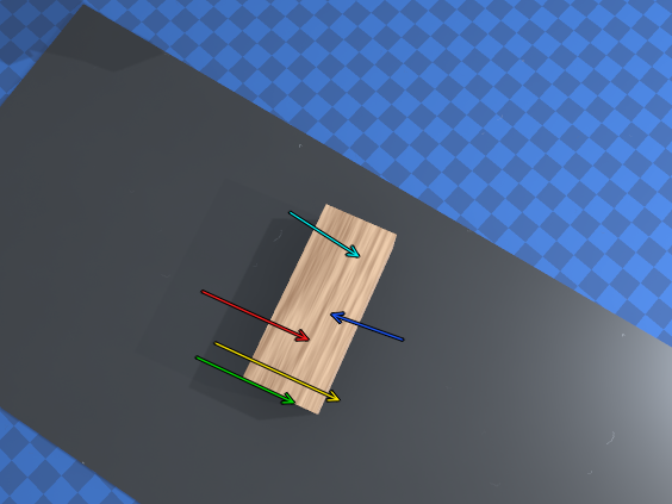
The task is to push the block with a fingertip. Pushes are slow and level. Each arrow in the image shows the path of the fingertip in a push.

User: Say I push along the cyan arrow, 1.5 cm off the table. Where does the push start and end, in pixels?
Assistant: From [290, 212] to [357, 255]

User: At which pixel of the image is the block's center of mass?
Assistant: [322, 309]

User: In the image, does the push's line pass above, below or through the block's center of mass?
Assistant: Above it

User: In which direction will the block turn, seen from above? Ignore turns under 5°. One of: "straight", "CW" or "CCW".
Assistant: CW
